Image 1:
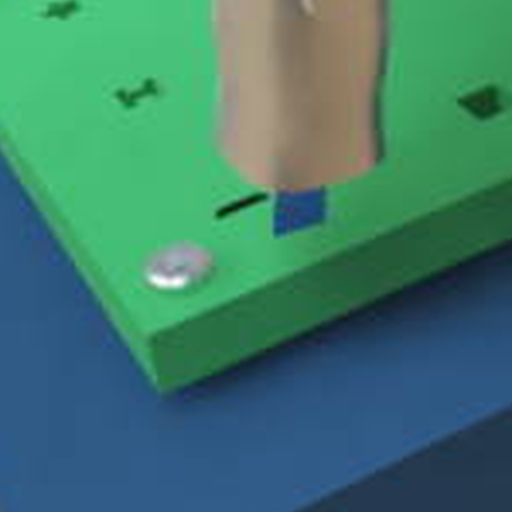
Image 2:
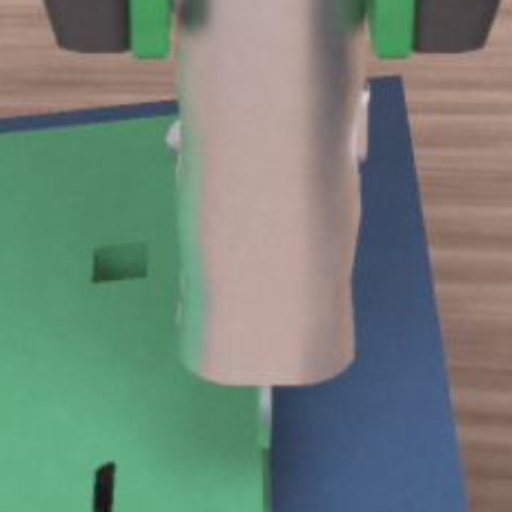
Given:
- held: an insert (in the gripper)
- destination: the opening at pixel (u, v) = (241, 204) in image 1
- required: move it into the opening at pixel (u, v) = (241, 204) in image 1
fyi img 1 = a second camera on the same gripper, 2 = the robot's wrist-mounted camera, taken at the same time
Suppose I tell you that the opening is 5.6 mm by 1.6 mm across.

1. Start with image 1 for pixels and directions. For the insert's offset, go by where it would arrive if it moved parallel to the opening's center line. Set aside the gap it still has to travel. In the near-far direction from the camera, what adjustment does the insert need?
Move it farther from the camera.

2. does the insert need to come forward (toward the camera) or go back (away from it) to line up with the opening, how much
back, 12.2 mm

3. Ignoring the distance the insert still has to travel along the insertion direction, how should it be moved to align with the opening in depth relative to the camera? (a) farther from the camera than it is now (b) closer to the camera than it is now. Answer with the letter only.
a

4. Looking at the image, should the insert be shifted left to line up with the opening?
Yes

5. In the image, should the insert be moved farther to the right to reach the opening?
No

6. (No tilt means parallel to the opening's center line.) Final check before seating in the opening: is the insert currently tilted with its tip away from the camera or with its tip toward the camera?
It is tilted with its tip 5° away from the camera.

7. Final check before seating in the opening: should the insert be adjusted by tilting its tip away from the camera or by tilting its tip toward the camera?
It should be adjusted by tilting its tip 5° toward the camera.

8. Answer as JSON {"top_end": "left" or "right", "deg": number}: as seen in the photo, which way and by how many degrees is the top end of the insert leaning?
{"top_end": "right", "deg": 10}

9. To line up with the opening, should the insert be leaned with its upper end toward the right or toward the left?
Its upper end should be leaned toward the left.
